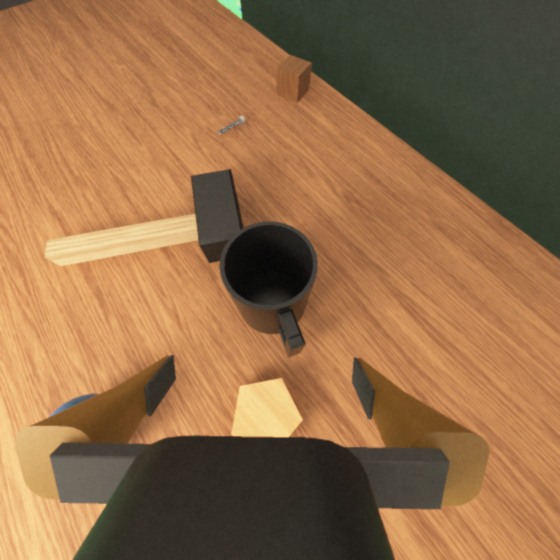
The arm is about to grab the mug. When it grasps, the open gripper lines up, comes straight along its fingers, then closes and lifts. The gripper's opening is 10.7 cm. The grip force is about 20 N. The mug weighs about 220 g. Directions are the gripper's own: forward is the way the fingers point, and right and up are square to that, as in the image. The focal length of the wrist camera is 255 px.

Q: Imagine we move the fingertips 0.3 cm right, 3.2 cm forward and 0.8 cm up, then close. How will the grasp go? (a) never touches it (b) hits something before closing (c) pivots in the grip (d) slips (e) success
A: d

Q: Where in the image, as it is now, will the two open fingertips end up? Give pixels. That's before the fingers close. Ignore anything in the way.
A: (196, 333) and (345, 335)

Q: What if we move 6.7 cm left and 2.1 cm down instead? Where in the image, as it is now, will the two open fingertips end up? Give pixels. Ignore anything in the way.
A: (71, 396) and (242, 399)

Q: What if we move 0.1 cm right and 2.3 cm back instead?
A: (159, 391) and (366, 394)
